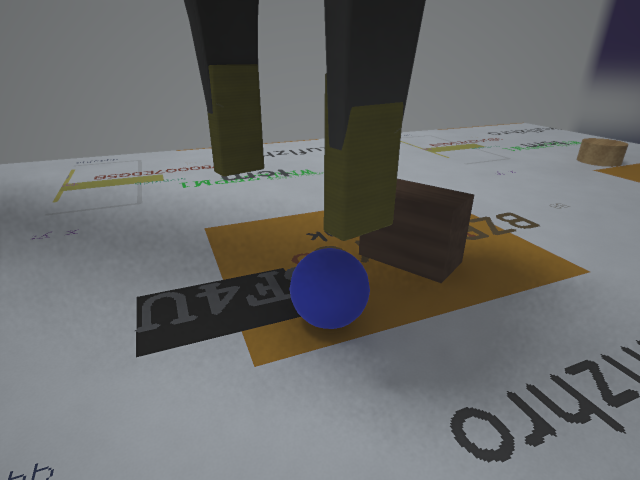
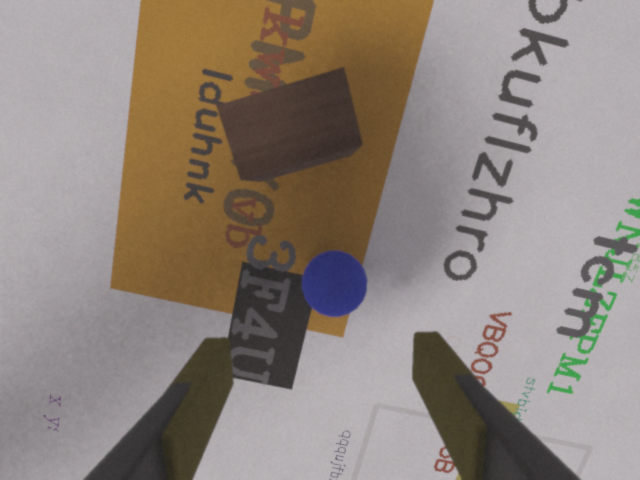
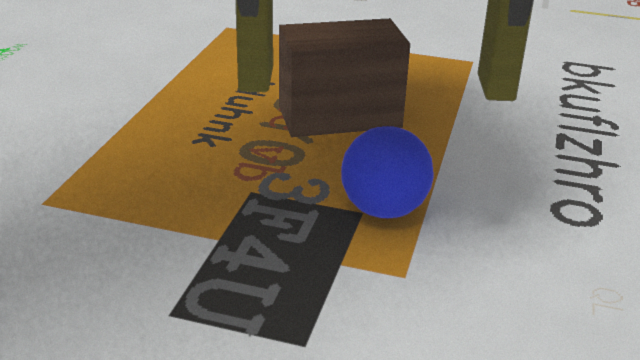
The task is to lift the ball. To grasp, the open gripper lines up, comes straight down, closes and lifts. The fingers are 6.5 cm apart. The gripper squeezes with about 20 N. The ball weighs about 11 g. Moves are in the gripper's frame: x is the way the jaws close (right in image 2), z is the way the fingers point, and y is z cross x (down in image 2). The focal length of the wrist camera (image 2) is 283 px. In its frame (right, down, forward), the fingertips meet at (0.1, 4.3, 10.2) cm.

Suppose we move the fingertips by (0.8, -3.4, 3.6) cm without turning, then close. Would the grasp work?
No.

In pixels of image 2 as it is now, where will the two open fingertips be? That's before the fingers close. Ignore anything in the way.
(265, 248) and (405, 244)

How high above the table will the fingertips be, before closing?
2.1 cm
